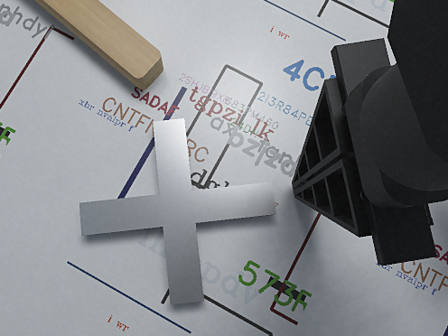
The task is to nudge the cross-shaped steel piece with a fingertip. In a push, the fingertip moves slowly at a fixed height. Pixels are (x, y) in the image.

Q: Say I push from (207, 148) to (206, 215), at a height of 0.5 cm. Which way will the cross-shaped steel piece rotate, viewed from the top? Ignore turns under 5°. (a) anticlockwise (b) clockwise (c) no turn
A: b

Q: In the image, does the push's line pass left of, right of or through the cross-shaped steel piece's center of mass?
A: Right of it

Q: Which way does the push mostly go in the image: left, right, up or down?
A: down
